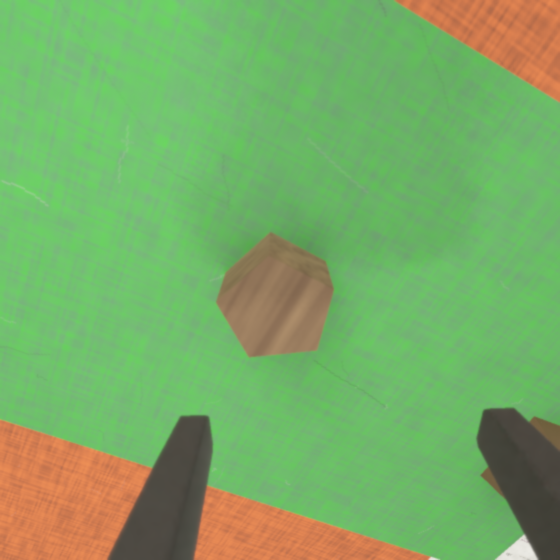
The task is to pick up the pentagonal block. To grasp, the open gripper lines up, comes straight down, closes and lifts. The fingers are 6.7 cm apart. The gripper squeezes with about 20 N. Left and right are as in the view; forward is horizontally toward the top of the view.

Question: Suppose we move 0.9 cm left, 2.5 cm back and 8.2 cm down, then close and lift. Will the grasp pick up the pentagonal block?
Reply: No
